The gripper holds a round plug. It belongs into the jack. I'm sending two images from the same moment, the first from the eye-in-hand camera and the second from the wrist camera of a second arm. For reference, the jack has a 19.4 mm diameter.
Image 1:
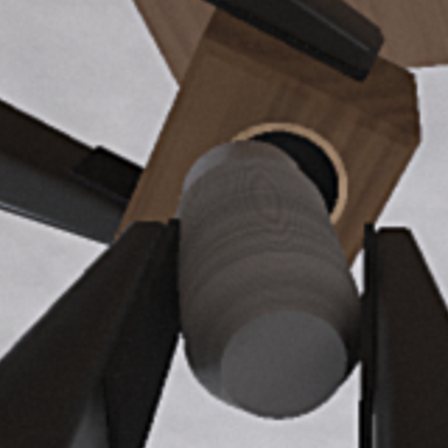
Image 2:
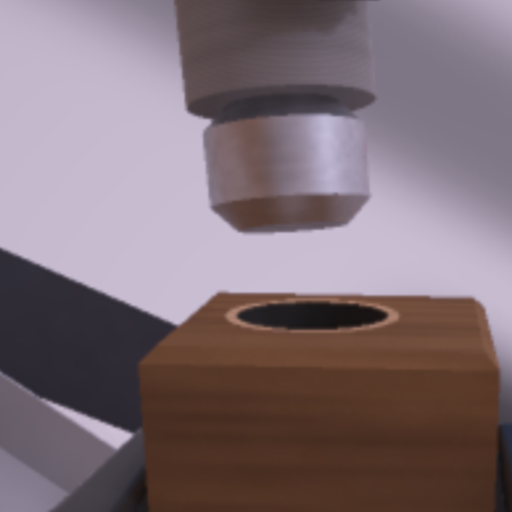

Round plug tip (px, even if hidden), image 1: (242, 192)
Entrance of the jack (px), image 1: (280, 186)
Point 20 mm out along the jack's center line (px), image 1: (269, 240)
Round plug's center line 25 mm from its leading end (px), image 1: (259, 264)
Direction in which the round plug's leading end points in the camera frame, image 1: [-0.17, -0.46, 0.87]
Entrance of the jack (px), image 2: (312, 315)
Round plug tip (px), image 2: (293, 227)
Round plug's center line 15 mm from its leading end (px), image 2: (281, 96)
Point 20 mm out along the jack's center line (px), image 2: (310, 151)
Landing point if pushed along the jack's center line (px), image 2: (295, 324)
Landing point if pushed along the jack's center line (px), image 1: (250, 163)
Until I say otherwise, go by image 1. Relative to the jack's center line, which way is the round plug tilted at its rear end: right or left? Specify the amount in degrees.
10.8° right
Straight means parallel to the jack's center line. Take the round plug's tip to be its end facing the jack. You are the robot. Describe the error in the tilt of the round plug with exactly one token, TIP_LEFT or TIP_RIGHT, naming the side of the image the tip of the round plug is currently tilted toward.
TIP_LEFT
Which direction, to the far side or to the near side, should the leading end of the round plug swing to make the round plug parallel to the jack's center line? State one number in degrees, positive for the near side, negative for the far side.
+3.3
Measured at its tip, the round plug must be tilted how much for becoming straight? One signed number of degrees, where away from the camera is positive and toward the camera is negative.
-3.3°
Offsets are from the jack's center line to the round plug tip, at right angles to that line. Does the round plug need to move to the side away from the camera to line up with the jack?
Yes
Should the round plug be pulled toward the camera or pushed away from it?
pushed
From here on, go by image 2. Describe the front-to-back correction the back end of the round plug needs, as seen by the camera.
Leaning toward the camera
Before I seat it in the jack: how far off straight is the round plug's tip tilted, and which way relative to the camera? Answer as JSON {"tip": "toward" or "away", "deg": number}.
{"tip": "toward", "deg": 10.5}
